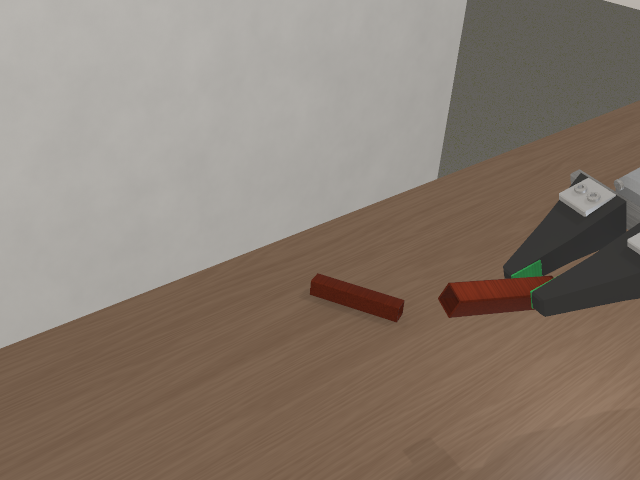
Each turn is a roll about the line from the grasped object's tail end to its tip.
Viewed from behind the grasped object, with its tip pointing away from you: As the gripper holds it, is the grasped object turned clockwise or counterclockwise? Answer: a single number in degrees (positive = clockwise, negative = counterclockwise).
-18.3
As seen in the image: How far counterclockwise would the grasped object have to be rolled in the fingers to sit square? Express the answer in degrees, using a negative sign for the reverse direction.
18.3
